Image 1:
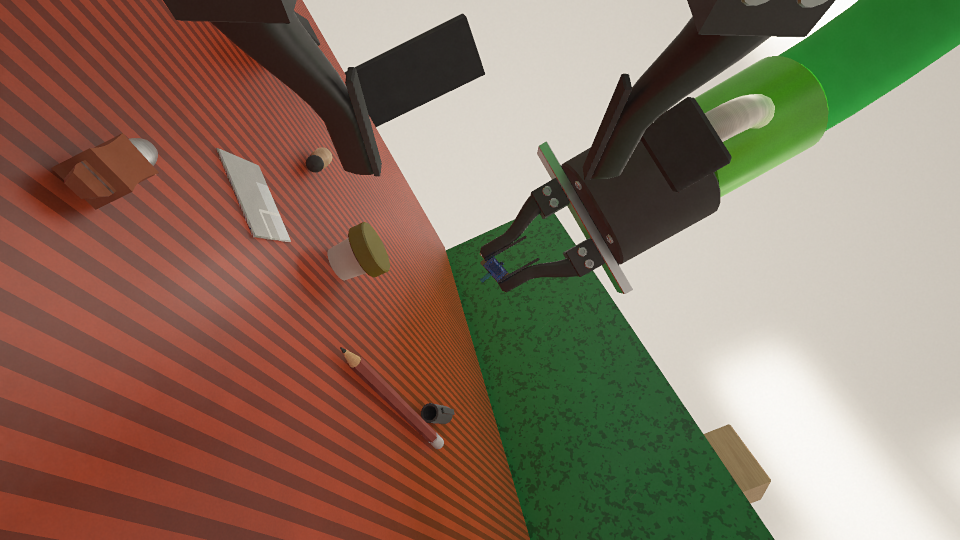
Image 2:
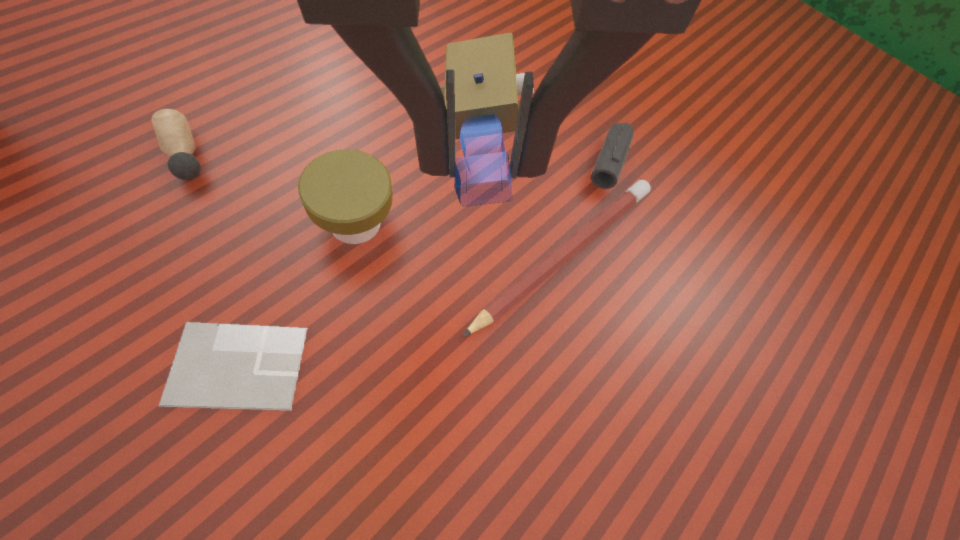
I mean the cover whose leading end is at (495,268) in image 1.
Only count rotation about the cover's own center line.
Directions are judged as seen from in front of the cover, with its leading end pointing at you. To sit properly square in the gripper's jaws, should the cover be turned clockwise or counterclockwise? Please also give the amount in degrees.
12° clockwise

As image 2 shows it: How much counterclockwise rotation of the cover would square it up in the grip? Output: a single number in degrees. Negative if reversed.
-12

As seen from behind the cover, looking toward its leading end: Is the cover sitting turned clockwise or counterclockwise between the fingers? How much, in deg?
12° clockwise
